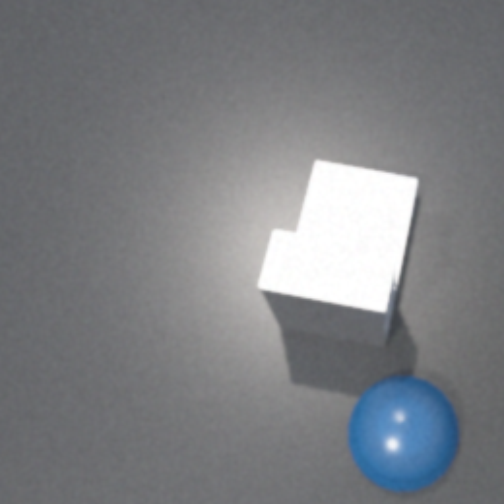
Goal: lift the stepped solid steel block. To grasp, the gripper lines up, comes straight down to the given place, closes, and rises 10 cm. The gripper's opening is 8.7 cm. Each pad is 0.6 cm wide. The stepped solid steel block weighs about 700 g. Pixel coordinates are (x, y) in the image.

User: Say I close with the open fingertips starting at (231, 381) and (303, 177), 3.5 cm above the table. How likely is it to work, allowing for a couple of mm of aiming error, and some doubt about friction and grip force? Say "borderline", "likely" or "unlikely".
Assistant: borderline
